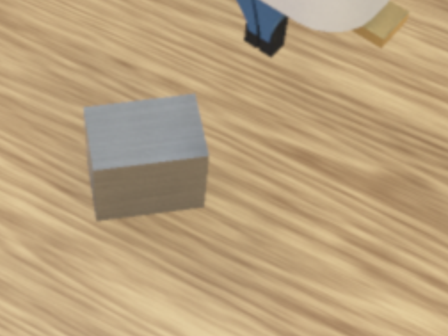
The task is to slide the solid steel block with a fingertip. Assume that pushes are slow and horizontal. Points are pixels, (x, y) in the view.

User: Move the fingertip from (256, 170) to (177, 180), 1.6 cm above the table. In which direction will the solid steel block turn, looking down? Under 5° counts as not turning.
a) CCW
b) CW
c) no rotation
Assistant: b
